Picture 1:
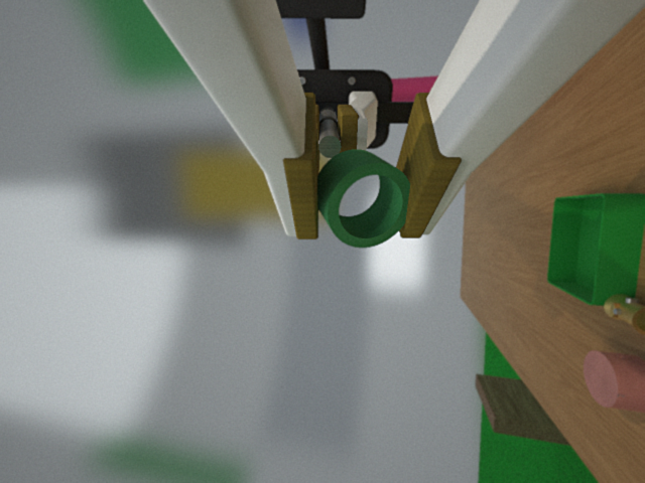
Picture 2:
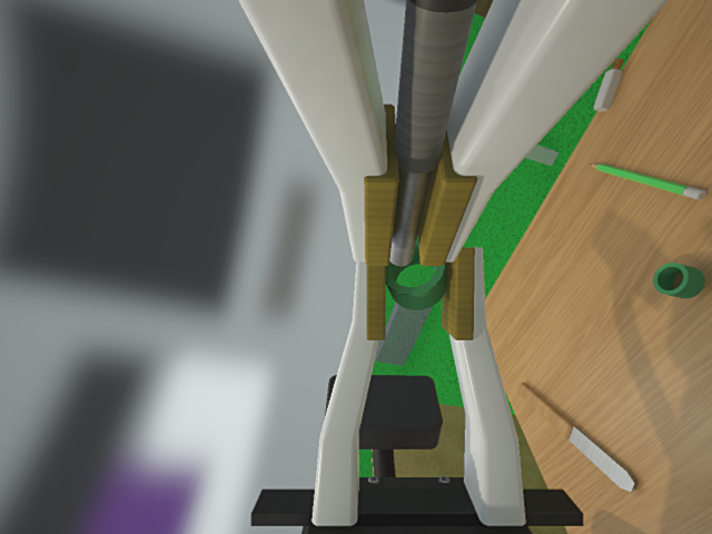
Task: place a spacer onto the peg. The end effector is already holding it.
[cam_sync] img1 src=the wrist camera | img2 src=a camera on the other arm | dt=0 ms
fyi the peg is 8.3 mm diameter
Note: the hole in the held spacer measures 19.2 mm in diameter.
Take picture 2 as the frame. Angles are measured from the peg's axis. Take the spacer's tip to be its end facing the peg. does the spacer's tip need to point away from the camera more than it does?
yes
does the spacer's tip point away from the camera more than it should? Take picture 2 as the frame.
no
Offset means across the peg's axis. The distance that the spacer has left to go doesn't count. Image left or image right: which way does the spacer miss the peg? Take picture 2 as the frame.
Image right
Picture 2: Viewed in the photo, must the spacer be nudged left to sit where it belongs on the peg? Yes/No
Yes
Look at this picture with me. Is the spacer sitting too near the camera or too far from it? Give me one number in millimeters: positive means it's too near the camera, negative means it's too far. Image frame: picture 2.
-10.0 mm
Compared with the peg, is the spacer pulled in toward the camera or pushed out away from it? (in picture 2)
Pushed out
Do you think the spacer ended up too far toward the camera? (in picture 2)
No
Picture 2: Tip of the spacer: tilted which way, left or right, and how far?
14° to the left
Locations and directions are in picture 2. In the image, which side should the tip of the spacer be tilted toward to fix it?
Right
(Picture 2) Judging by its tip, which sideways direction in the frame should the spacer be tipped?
Right
